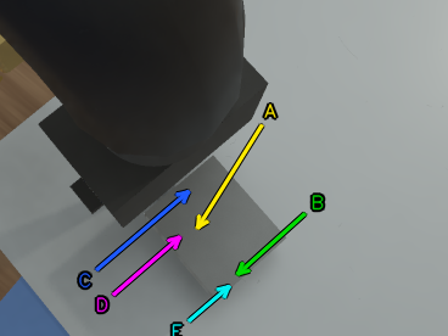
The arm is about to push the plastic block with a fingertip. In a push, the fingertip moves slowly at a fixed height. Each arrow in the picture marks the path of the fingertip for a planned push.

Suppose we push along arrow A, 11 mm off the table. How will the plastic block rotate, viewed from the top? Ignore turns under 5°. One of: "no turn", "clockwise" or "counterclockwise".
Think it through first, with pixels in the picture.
The push goes from [261, 125] to [197, 227].
In the picture, it goes mostly down.
The center of mass is at [212, 228].
The push's line passes left of the center of mass.
Pushing down, left of the center of mass, turns it counterclockwise.
Answer: counterclockwise
